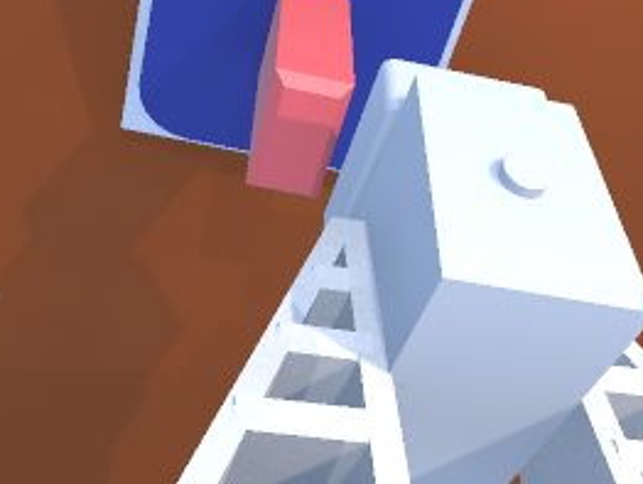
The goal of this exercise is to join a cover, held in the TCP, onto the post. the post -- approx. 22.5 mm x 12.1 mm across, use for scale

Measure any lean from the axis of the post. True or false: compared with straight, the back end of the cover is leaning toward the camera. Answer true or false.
false

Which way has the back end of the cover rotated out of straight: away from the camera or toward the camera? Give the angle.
Away from the camera, 8°

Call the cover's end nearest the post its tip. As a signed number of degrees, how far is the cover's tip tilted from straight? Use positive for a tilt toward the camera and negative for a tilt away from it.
+8°

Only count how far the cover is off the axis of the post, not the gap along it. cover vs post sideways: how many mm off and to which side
19.0 mm, right

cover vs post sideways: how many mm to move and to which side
19.0 mm, left
